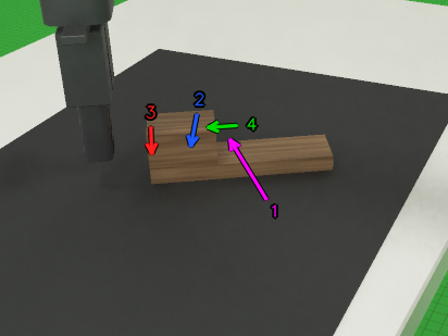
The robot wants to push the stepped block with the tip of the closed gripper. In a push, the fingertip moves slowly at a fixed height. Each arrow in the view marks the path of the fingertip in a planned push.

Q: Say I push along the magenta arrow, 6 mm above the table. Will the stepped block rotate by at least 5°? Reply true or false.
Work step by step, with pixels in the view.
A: The push goes from (266, 198) to (230, 140).
In the view, it goes mostly up.
The center of mass is at (214, 149). Projected to the push's height, it's at (215, 160).
The push's line passes right of the center of mass.
Pushing up, right of the center of mass, turns it counterclockwise.
Answer: true
